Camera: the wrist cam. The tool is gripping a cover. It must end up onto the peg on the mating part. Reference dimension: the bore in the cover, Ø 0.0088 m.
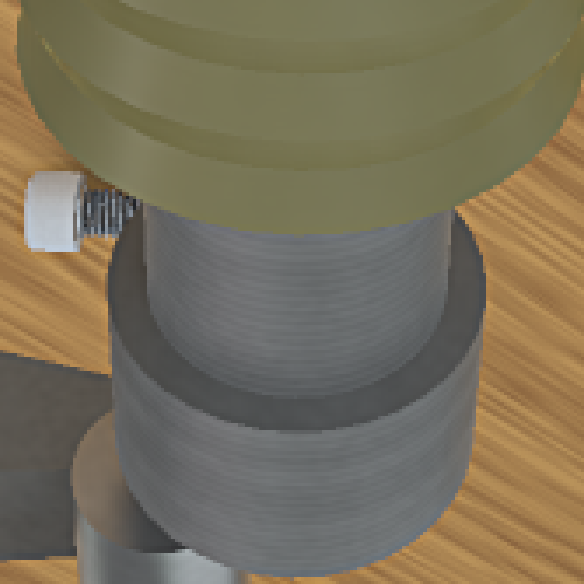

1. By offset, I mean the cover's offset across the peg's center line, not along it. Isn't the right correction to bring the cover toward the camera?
Yes

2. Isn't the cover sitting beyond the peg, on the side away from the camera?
Yes

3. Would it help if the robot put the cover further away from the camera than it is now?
No

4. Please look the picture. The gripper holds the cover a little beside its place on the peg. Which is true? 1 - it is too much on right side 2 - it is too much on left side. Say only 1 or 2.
1

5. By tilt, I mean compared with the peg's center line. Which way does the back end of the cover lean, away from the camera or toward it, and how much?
Away from the camera, 3.0 degrees.
